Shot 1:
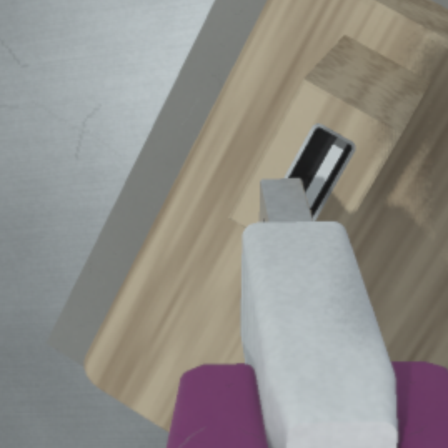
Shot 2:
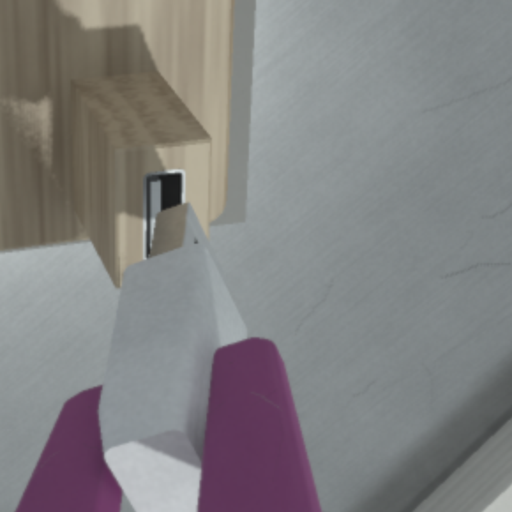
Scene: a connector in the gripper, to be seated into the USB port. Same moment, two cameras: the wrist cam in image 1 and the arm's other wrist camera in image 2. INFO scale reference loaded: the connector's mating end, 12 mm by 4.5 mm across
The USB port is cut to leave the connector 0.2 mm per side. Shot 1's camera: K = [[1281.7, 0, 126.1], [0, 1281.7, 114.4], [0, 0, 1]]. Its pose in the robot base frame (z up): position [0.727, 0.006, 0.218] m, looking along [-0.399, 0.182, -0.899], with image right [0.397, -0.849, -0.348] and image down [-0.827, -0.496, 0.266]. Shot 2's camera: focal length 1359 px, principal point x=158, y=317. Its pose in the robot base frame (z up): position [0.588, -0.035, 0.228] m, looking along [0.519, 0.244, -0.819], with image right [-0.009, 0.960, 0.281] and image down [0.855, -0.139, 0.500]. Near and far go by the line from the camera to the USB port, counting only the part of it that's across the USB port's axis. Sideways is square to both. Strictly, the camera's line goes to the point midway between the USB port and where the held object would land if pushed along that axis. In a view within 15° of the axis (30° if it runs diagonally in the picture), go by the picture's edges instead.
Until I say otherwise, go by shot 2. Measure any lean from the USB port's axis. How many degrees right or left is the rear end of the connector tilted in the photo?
20° left.
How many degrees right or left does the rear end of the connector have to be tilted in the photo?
20° right.
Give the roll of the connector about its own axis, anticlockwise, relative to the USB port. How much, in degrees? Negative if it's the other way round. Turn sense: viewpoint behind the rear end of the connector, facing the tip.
25
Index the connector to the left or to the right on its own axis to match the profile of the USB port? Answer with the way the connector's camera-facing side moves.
right
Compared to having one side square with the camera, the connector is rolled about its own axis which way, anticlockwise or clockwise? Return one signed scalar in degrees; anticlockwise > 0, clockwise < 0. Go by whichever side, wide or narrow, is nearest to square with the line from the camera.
29
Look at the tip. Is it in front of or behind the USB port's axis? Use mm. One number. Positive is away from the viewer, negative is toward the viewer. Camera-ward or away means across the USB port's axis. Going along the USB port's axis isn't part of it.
-1.7
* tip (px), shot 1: x=279, y=227
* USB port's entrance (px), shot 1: x=311, y=178
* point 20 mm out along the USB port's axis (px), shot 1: x=269, y=238
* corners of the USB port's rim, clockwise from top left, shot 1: x=317, y=125, x=353, y=146, x=305, y=230, x=270, y=209
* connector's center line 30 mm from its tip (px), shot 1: x=315, y=382
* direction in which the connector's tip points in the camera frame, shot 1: [0.00, -0.38, 0.93]
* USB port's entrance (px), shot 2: x=163, y=216
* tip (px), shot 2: x=192, y=246
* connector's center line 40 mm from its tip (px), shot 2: x=168, y=457
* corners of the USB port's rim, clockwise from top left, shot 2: x=146, y=175, x=182, y=171, x=180, y=255, x=145, y=260
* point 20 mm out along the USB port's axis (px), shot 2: x=211, y=290
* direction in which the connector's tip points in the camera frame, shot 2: [0.08, -0.56, 0.82]
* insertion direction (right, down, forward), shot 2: [-0.28, -0.50, 0.82]
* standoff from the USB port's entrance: 12.2 mm
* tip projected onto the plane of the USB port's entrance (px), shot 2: x=164, y=203
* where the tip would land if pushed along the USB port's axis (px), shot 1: x=303, y=191
